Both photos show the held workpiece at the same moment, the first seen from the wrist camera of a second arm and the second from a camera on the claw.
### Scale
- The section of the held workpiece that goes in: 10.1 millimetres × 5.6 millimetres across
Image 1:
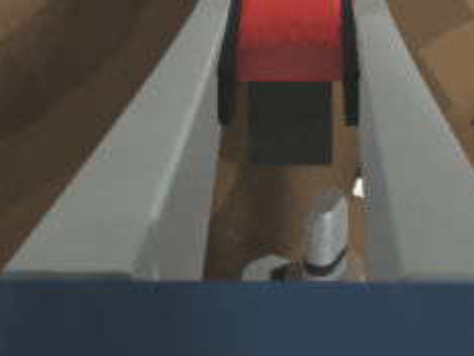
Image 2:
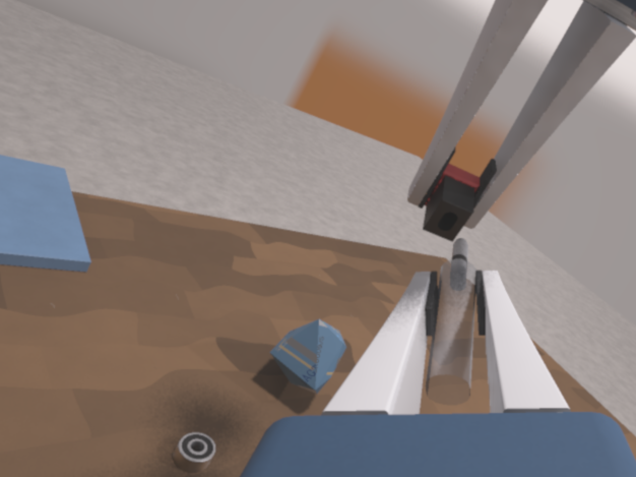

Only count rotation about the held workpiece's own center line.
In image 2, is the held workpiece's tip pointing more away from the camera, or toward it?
away

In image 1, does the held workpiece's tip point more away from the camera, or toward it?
toward
